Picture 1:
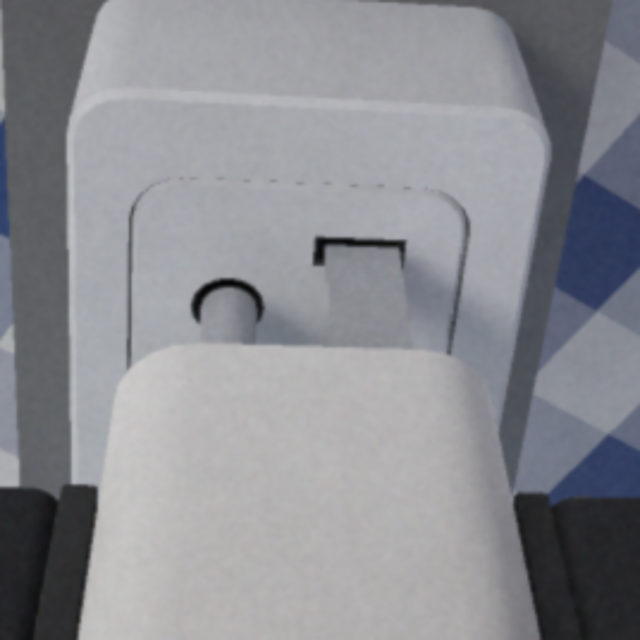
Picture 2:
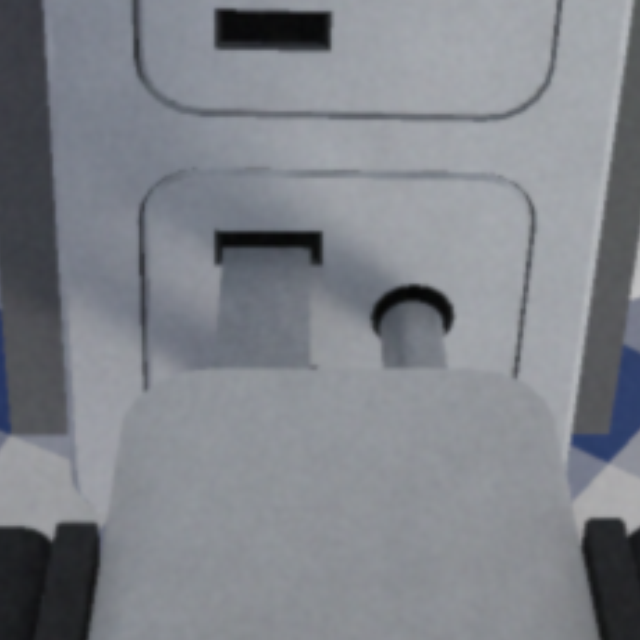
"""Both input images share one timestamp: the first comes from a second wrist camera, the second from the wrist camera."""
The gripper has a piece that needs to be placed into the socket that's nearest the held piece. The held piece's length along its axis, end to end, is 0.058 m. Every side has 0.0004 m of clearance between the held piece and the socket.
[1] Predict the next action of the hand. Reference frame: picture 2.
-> It's lined up and straight, so guide it straight in.
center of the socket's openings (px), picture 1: (294, 309)
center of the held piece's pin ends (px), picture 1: (296, 308)
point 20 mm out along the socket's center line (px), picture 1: (298, 481)
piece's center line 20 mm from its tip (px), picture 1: (300, 480)
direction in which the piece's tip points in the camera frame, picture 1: [-0.08, -0.48, 0.88]
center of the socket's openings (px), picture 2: (335, 317)
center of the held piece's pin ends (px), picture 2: (333, 321)
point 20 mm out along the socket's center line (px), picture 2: (340, 516)
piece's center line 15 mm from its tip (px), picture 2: (336, 465)
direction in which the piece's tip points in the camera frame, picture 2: [-0.08, -0.48, 0.88]
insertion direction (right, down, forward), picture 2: [-0.08, -0.47, 0.88]
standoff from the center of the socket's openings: 0.2 mm
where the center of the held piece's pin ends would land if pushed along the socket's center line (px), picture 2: (333, 320)
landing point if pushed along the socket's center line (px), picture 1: (296, 306)

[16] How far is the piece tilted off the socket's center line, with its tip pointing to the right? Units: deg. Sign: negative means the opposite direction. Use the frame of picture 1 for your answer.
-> -0.1
